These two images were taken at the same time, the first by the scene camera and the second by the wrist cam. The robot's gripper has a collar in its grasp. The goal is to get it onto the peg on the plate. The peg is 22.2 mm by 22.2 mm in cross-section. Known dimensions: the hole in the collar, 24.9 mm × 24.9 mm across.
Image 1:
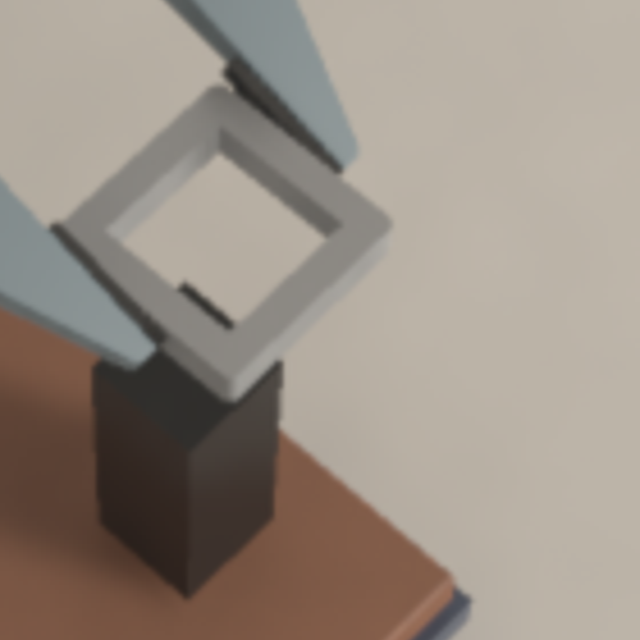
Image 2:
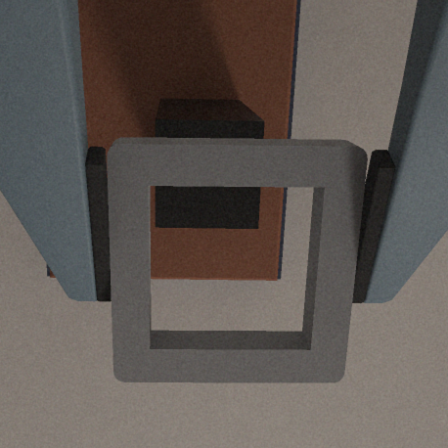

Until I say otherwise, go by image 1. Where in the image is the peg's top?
(187, 364)
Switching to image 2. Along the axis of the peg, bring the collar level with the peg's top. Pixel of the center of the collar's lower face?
(215, 202)
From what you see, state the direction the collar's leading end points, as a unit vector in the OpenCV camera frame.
[-0.02, -0.39, 0.92]
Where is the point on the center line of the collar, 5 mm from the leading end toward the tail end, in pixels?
(231, 266)
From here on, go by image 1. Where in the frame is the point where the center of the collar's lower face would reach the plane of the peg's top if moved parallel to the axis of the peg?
(219, 379)
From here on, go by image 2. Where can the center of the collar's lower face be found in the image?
(229, 257)
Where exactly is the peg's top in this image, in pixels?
(208, 175)
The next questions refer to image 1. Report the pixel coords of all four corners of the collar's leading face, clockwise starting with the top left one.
(52, 257), (217, 107), (394, 248), (230, 406)
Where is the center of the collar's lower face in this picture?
(223, 253)
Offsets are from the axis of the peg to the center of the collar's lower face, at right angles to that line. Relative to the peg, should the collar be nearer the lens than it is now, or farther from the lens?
Farther
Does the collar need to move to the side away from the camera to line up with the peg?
Yes
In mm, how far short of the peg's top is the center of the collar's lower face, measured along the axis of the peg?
42 mm
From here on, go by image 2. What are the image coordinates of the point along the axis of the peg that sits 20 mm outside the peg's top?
(213, 194)
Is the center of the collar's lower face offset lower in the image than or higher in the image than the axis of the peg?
Lower
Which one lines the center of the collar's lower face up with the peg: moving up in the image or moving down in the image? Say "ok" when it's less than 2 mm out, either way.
Up
